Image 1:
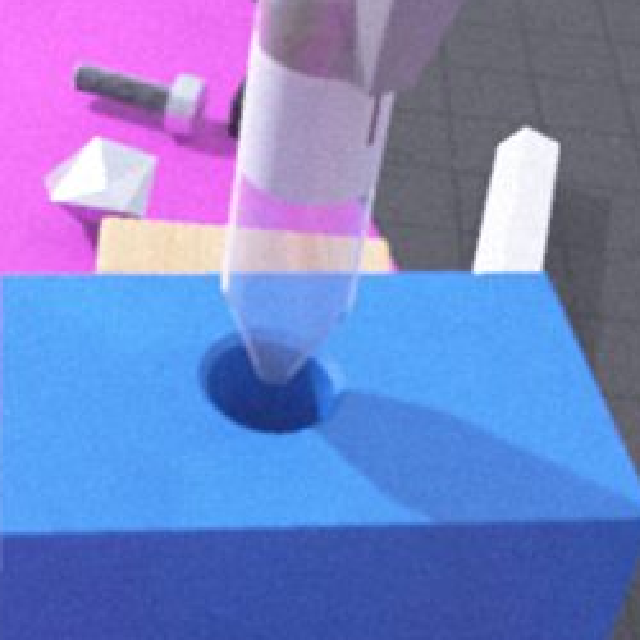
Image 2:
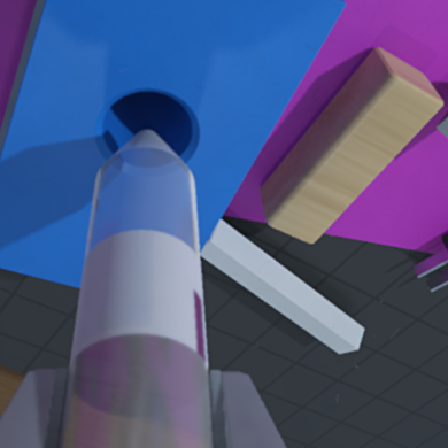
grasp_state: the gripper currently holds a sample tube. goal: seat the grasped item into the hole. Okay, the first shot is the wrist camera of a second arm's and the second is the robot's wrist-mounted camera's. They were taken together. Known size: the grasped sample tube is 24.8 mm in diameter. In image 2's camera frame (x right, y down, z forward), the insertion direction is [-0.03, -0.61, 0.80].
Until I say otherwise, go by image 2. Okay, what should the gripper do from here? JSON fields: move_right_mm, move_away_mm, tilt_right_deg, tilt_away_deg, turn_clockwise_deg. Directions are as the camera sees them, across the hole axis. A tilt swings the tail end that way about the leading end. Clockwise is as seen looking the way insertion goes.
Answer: {"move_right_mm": 0.1, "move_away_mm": -0.2, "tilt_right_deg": 0, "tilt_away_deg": 0, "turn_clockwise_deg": 0}
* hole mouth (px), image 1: (271, 379)
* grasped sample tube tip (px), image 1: (274, 372)
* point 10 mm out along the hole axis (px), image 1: (277, 342)
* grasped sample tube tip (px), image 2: (146, 139)
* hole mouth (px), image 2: (147, 134)
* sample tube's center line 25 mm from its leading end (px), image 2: (144, 195)
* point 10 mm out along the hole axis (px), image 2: (146, 155)
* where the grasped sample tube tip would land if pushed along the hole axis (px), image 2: (146, 135)
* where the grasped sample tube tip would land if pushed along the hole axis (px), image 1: (273, 379)
